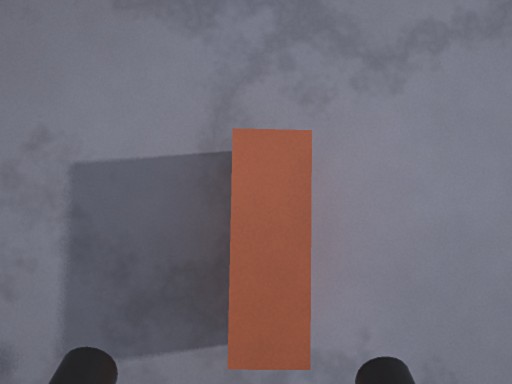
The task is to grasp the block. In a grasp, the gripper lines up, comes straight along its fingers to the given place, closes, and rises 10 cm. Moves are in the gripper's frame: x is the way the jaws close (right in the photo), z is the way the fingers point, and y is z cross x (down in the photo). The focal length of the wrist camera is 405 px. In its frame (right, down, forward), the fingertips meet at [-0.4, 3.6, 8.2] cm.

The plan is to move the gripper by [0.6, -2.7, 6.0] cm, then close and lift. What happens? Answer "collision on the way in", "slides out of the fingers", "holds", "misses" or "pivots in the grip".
holds

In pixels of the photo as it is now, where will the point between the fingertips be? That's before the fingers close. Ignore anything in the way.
[264, 159]

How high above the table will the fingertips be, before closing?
2.3 cm
